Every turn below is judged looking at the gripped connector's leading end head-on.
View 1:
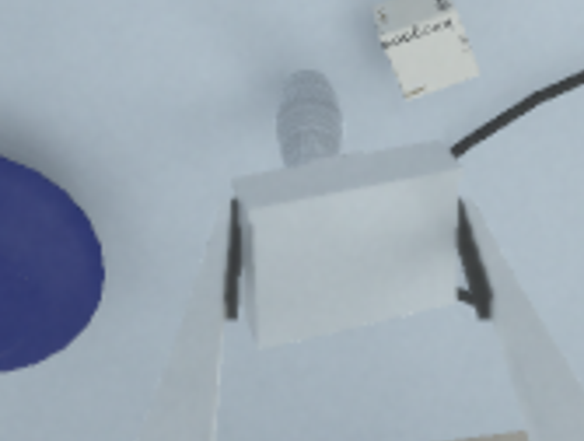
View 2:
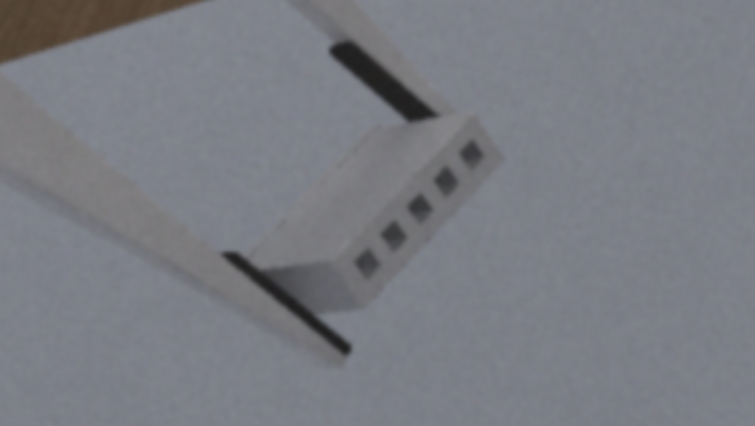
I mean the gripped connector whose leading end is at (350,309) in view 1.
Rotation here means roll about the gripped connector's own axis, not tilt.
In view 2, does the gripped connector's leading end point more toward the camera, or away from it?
toward

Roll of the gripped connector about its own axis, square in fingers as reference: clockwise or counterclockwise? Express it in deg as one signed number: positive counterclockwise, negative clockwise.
-16

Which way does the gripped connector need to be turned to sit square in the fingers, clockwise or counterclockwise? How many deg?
16° counterclockwise
